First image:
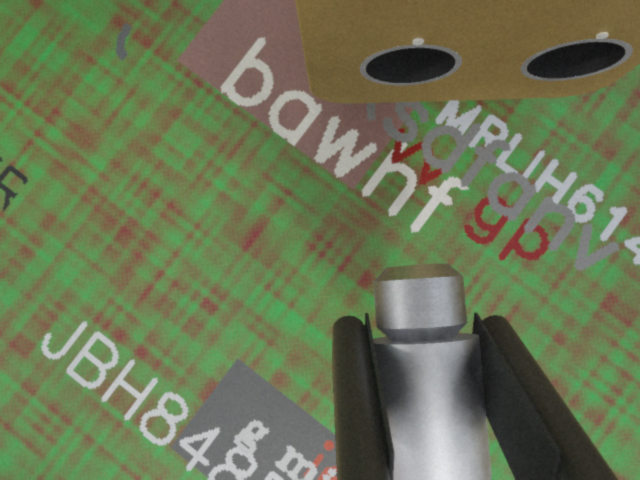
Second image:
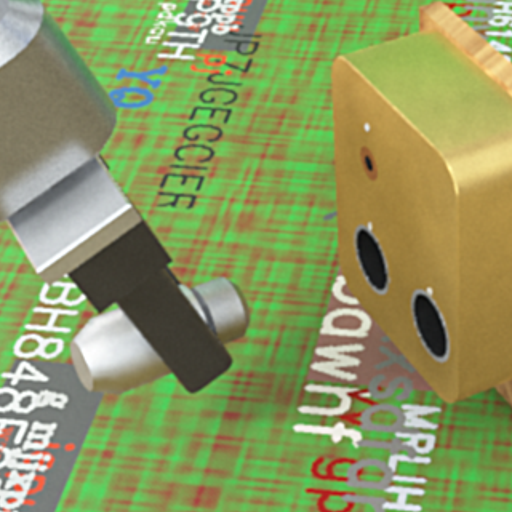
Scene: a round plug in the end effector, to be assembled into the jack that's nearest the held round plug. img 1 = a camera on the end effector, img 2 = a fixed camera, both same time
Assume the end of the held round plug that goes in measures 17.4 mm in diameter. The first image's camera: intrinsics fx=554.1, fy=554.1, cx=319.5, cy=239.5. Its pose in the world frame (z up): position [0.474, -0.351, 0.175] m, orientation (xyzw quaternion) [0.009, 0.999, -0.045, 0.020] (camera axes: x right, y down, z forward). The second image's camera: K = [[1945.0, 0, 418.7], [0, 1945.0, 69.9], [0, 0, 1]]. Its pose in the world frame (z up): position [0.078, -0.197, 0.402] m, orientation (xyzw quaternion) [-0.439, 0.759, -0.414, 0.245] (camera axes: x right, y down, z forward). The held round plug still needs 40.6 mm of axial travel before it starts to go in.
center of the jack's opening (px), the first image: (410, 66)
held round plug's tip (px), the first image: (416, 265)
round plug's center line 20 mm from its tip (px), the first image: (424, 369)
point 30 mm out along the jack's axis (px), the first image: (414, 212)
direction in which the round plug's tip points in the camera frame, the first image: [-0.06, -0.99, 0.09]
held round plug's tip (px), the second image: (239, 303)
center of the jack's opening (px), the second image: (371, 259)
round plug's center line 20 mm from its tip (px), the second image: (173, 330)
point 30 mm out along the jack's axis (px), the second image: (275, 293)
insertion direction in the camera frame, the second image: [0.87, -0.27, 0.41]
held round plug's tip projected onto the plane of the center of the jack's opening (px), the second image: (371, 257)
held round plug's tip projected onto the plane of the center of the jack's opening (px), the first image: (410, 65)

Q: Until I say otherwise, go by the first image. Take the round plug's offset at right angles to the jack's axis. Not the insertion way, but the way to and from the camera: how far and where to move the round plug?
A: 0.9 mm farther from the camera

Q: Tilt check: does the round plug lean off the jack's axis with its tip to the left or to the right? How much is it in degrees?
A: 3° left

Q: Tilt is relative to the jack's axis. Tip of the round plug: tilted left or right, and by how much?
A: Left by 3°

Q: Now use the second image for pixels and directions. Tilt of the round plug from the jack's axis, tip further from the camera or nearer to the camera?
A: further

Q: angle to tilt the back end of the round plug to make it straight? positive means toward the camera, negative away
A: -2°

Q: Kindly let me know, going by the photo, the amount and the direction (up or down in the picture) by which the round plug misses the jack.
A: Up, 0.7 mm
